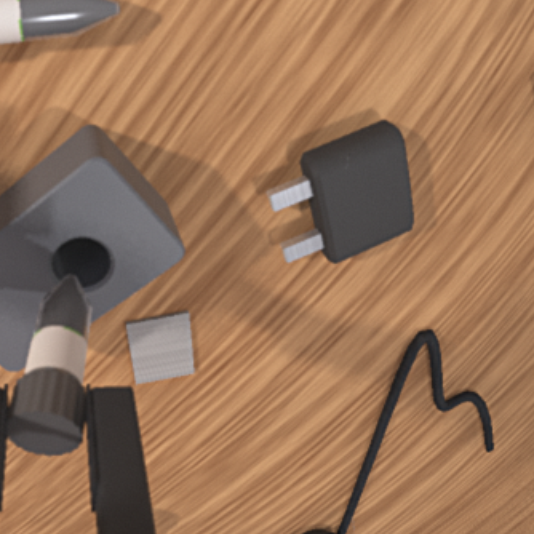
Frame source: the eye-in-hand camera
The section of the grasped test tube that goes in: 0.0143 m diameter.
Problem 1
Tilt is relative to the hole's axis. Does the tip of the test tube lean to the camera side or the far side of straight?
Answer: It leans to the camera side, by 6°.
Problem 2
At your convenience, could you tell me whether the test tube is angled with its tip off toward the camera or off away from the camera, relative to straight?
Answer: Toward
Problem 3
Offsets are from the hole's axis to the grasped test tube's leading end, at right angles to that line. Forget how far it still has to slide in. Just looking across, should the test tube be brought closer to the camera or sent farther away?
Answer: closer
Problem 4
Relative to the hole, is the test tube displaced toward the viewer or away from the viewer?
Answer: Away from the viewer
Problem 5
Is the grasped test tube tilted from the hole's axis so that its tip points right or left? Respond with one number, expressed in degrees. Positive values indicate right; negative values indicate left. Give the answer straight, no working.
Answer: +8
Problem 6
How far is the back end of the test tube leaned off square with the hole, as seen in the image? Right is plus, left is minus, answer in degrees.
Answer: -8°
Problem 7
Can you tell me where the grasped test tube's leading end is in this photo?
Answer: [71, 279]
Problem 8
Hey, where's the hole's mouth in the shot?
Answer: [81, 265]
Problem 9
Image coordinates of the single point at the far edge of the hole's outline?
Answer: [82, 289]
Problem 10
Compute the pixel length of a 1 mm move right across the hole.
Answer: 3.4
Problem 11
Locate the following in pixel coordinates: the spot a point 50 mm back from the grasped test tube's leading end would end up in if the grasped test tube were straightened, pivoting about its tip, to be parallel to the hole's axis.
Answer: [77, 402]
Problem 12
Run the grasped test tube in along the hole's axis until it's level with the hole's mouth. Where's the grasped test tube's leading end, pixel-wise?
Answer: [70, 276]
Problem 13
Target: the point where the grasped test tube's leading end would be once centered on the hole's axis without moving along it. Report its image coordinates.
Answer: [81, 268]
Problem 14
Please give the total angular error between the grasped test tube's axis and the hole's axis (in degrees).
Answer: 10°
